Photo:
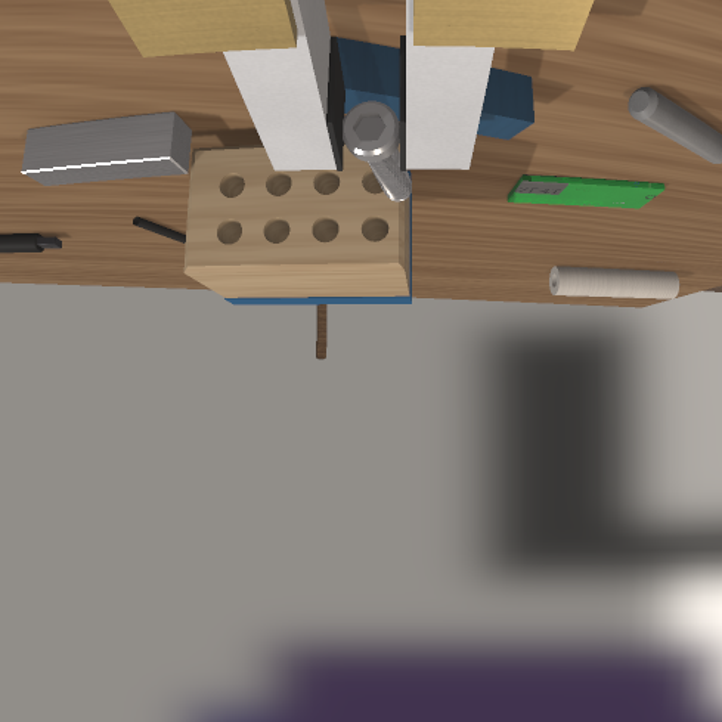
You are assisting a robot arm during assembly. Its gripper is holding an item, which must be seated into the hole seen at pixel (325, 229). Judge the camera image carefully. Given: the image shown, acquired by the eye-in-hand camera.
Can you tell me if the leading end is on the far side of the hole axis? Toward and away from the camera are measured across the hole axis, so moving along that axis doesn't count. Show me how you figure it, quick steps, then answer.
Leading end at (398, 188), hole at (325, 229)
Gap along the axis ≈ 44.9 mm
Pushed straight in, it lands at (404, 230)
Its miss has a component of 27.6 px towards the camera
Scale that way ≈ 2.87 px/mm
Offset = 27.6 / 2.87 = 9.6 mm
=> No
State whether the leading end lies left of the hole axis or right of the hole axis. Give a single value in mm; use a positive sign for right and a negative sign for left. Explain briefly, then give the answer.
Leading end at (398, 188), hole at (325, 229)
Gap along the axis ≈ 44.9 mm
Pushed straight in, it lands at (404, 230)
Its miss has a component of 74.4 px right
Scale that way ≈ 2.99 px/mm
Offset = 74.4 / 2.99 = 24.9 mm
=> 24.9
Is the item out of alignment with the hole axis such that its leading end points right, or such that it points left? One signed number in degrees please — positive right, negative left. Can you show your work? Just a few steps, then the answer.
Leading end at (398, 188)
30 mm back along its center line: (382, 154)
If it were straight, that would be at (392, 148)
The difference has a component of 11.3 px left
At about 4.26 px/mm, that's 11.3 / 4.26 = 2.7 mm
Its back end leans asin(2.7 / 30) = 5° that way, so its leading end points right
=> 5
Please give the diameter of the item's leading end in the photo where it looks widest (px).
28 px
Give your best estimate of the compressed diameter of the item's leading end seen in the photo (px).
26 px
